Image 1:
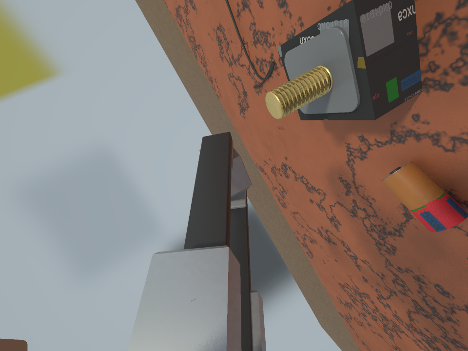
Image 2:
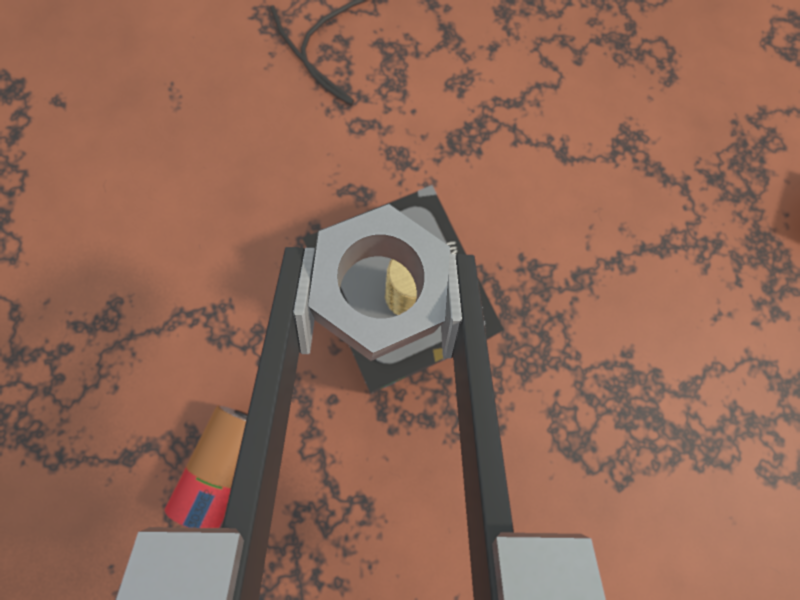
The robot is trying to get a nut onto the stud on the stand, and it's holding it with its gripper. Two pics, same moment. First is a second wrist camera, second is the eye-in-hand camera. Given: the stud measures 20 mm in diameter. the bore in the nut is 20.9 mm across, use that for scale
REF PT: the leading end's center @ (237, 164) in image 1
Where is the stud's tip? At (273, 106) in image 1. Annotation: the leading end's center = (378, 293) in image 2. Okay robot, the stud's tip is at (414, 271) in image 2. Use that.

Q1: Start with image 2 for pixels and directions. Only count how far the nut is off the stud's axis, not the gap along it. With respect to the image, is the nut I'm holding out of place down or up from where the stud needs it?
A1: down
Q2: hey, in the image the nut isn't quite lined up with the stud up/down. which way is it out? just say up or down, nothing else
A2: down
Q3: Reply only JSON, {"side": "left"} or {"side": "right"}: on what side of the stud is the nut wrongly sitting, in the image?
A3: {"side": "left"}
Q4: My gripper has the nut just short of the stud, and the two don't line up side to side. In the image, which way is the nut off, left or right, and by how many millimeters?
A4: Left, 13.3 mm
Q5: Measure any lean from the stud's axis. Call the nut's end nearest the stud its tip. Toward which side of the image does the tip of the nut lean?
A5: Left
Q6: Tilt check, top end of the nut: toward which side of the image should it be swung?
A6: Left
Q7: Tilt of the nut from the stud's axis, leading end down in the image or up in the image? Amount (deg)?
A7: 2° down
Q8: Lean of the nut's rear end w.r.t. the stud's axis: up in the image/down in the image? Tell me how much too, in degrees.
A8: 2° up
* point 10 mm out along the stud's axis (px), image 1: (260, 112)
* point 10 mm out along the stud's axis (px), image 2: (417, 263)
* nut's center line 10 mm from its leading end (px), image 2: (379, 283)
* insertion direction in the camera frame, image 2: [-0.06, 0.21, 0.98]
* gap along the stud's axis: 0.0419 m
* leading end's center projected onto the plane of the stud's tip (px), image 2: (377, 319)
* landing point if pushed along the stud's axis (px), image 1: (291, 133)
